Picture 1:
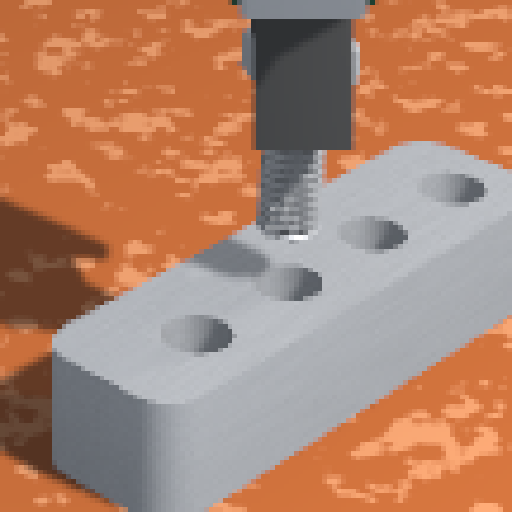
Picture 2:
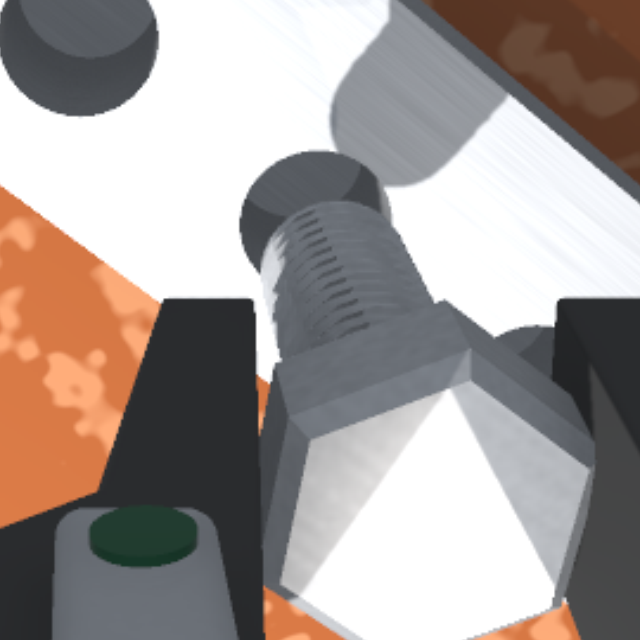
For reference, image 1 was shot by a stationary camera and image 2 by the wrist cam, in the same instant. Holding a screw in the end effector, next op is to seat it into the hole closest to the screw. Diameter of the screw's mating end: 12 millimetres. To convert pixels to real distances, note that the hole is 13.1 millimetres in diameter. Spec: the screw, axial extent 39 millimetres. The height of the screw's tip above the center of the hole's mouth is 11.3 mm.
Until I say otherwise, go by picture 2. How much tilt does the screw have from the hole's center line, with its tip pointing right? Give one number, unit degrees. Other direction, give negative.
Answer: -2
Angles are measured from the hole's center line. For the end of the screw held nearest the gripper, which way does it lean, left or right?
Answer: right
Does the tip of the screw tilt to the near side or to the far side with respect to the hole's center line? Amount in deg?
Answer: 3° to the near side
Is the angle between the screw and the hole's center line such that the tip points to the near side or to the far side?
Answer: Near side
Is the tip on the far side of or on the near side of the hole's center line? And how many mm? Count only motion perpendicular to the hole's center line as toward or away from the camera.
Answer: 0.2 mm to the near side
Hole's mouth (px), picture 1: (287, 282)
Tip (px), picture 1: (287, 227)
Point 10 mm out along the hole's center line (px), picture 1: (289, 234)
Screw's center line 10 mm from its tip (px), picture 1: (291, 177)
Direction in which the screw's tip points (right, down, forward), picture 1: [-0.04, 0.97, 0.24]
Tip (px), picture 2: (332, 267)
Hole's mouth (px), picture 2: (315, 224)
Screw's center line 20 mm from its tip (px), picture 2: (377, 381)
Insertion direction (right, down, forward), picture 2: [-0.05, -0.36, 0.93]
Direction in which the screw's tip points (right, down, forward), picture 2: [-0.10, -0.40, 0.91]
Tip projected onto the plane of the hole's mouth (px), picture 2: (319, 221)
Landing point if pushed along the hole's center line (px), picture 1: (286, 281)
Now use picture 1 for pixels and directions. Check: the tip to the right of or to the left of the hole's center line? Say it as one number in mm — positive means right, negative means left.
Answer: -0.3
